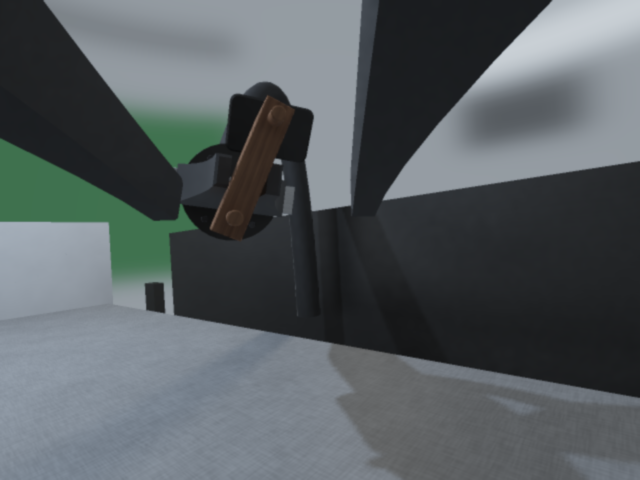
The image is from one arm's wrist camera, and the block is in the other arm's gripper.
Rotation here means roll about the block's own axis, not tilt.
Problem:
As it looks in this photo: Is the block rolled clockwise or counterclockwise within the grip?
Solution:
Clockwise
